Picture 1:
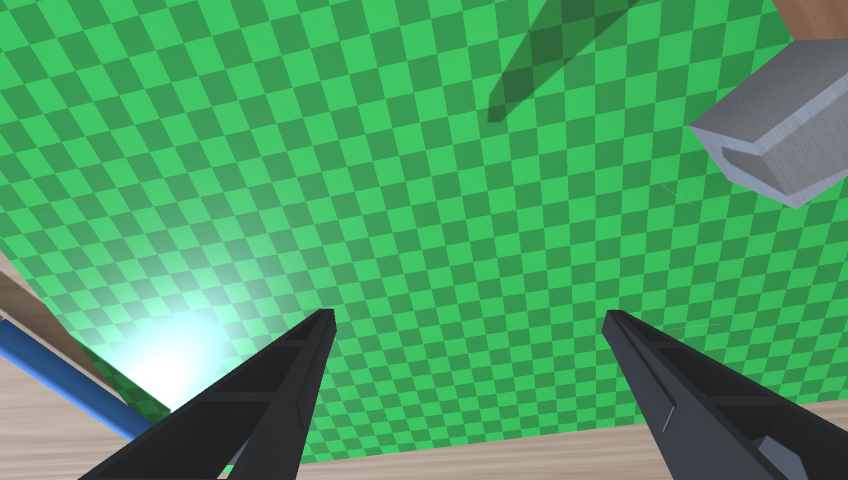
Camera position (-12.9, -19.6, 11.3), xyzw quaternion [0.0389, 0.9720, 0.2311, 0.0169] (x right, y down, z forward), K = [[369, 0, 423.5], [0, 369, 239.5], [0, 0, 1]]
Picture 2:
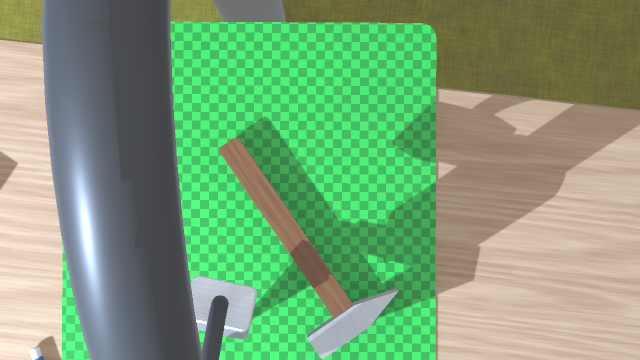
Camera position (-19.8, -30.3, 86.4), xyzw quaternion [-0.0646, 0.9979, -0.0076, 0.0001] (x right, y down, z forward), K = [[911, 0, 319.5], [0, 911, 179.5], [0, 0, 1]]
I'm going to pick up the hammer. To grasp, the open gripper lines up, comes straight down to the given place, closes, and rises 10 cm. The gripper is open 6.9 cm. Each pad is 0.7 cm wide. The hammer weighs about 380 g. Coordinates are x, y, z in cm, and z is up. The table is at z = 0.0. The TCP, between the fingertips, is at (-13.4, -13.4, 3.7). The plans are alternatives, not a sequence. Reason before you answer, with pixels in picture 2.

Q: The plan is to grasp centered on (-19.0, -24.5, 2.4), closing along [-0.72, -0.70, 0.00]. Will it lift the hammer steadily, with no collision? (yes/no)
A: Open fingertips: (272, 277) and (333, 233)
Their height above the table: 2.4 cm
Way in: clear.
Between the pads: nothing. They close 0.6 cm short of it.
Answer: no

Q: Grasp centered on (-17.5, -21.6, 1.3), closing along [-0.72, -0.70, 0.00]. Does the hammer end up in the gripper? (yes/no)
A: Open fingertips: (253, 305) and (313, 261)
Their height above the table: 1.3 cm
Way in: a finger hits the hammer at (310, 258).
Answer: no
